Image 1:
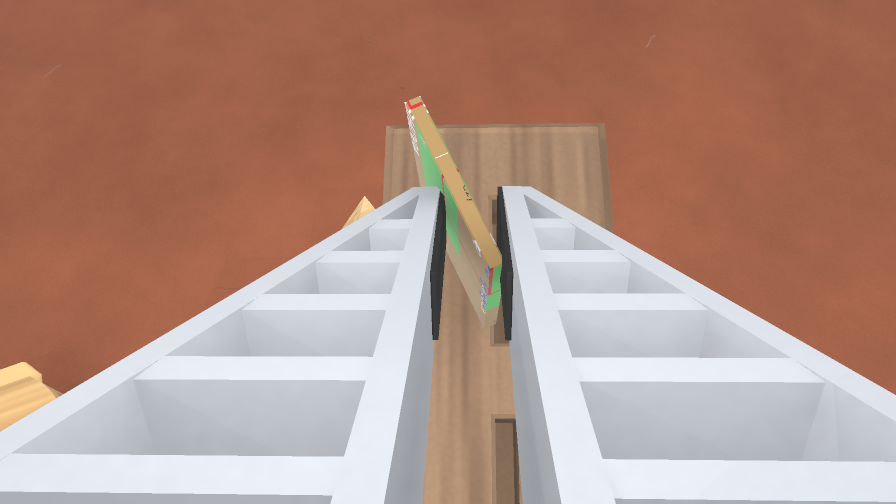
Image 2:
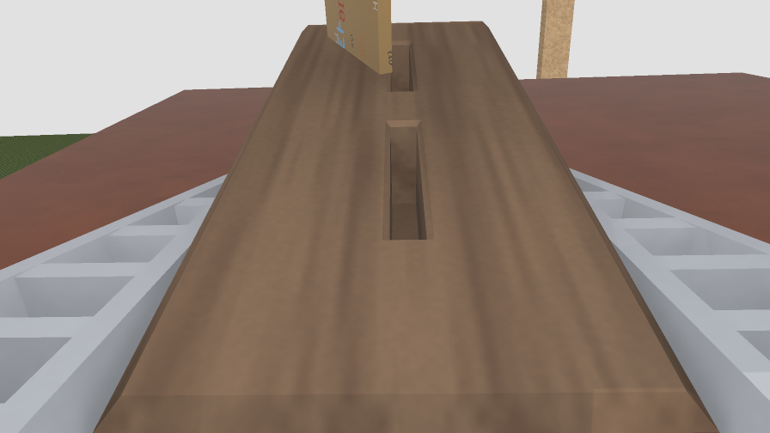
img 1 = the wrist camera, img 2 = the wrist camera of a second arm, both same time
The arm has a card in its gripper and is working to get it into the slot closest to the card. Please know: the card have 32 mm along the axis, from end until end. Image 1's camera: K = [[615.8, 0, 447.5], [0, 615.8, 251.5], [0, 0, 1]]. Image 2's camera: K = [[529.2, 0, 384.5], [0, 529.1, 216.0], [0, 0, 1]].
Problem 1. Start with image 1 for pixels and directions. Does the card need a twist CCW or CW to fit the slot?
It needs a 25° twist CW.

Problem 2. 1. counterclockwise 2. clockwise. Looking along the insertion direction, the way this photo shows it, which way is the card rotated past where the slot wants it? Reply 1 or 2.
1

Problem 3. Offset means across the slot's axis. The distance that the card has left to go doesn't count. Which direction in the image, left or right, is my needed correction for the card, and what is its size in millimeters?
Right, 8 mm

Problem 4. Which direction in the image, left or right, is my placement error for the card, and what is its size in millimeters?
Left, 8 mm

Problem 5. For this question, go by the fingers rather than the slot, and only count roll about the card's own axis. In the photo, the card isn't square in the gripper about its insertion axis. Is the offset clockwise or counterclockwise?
Counterclockwise

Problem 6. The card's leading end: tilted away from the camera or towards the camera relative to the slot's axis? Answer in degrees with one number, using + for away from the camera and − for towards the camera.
0

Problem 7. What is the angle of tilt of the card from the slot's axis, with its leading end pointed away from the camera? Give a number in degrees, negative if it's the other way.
0

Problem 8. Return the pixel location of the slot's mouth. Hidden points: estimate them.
(503, 267)

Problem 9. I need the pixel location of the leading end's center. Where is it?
(458, 261)

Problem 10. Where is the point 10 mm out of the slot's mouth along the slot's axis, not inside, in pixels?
(506, 247)

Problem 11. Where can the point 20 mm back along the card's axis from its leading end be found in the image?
(455, 216)

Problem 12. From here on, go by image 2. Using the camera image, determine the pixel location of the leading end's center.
(356, 53)

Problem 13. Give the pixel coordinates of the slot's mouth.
(401, 63)

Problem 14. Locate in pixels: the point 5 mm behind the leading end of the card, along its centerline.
(355, 23)

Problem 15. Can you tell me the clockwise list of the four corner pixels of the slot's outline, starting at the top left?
(390, 41), (409, 41), (413, 89), (390, 90)

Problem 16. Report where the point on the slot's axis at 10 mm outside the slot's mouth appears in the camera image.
(400, 1)

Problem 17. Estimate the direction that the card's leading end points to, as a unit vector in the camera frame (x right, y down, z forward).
[0.03, 0.83, 0.56]

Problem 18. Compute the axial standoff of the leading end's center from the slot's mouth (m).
0.002

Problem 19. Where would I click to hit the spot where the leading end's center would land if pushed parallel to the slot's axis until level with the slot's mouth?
(357, 63)

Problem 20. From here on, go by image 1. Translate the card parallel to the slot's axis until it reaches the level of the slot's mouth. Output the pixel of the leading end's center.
(458, 264)

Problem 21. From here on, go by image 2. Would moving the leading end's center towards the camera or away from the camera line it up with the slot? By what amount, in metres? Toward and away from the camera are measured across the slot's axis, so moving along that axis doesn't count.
0.001 m towards

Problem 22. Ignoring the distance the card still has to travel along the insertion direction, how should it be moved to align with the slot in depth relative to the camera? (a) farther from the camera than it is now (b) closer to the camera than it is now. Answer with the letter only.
b
